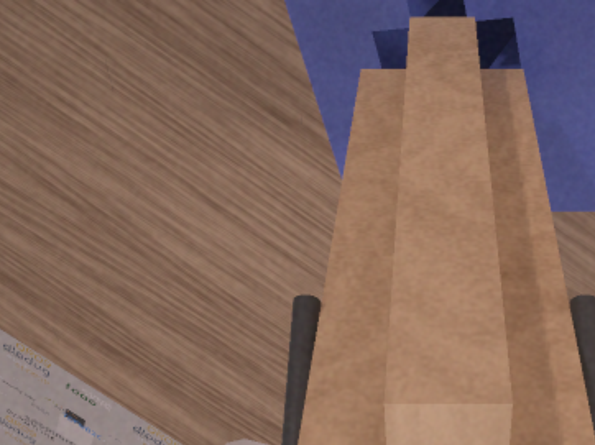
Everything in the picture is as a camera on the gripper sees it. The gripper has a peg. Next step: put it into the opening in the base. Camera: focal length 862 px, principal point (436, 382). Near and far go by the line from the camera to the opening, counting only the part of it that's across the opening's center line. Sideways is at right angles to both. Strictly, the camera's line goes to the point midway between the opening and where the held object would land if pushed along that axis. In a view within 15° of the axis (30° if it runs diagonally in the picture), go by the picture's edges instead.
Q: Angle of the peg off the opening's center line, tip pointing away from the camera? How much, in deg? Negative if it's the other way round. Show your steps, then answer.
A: Tip at (441, 98)
50 mm back along its center line: (443, 219)
If it were straight, that would be at (343, 224)
The difference has a component of 55.9 px nearer to the camera
At about 4.36 px/mm, that's 55.9 / 4.36 = 12.8 mm
Its rear end leans asin(12.8 / 50) = 15° that way, so its tip points further from the camera
Answer: 15
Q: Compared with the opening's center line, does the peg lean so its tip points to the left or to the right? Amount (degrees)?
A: Left, 14 degrees
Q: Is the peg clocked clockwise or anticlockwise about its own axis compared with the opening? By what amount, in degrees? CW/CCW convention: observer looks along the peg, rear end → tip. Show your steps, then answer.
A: Across its tip, its midline runs from (362, 98) to (521, 98)
Matched to the opening, that would run from (365, 115) to (520, 81)
So it's rolled about 13° clockwise
Answer: Clockwise, 13 degrees
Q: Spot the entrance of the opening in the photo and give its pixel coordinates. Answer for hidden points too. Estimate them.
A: (446, 54)
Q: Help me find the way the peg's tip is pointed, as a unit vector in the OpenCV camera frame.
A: [0.00, -0.66, 0.75]
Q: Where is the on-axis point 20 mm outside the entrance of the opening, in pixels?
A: (413, 93)
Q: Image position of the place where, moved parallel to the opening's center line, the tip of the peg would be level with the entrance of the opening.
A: (465, 68)
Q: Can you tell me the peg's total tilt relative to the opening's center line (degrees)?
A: 21 degrees
